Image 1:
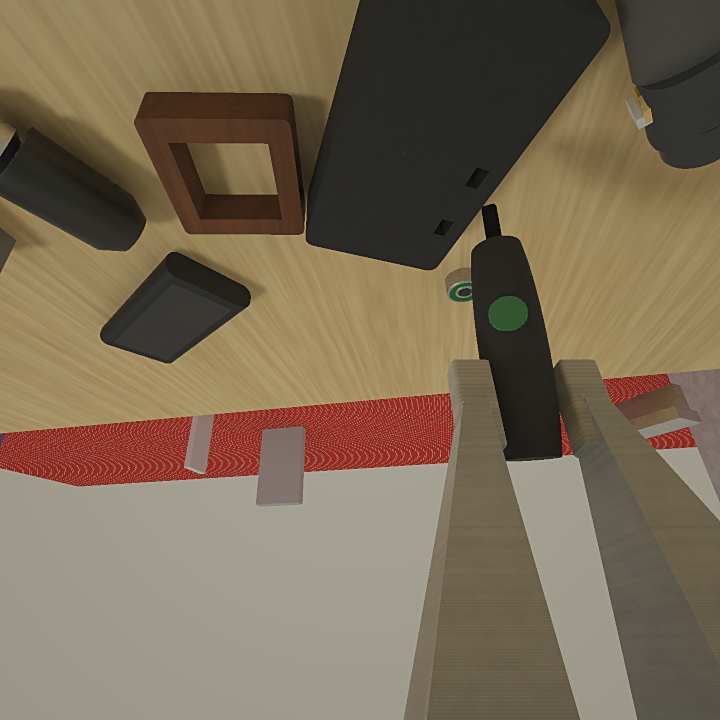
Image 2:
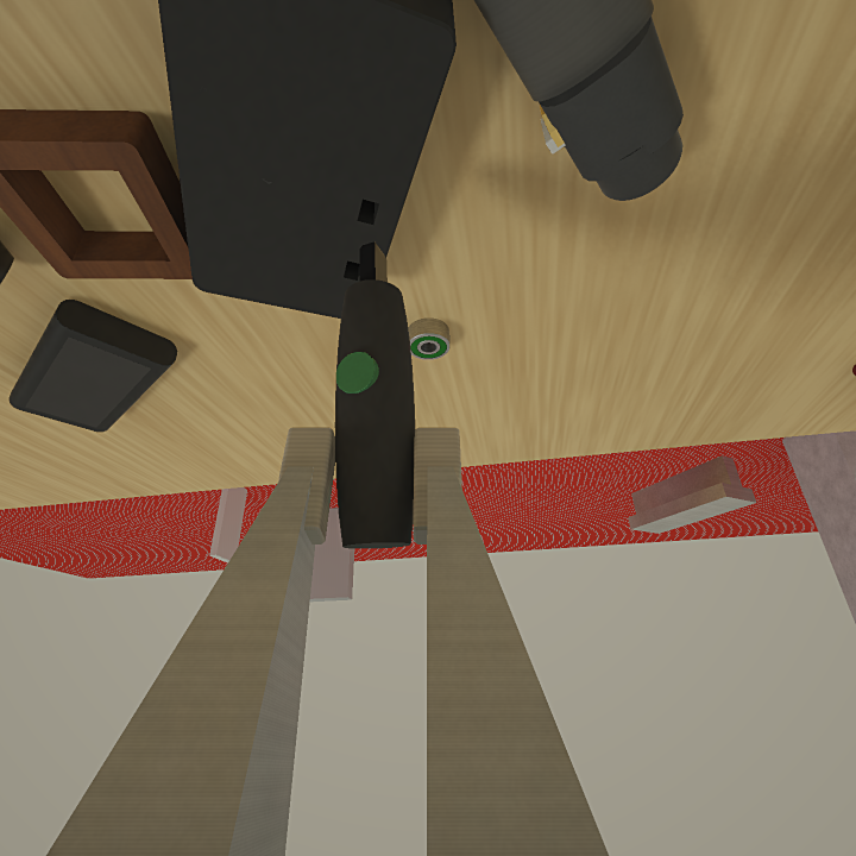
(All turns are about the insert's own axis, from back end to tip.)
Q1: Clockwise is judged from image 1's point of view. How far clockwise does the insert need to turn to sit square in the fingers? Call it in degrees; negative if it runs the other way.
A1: 21

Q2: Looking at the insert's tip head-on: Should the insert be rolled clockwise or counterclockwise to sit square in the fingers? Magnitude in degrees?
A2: Counterclockwise, 21 degrees

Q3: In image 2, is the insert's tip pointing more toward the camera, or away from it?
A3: Away
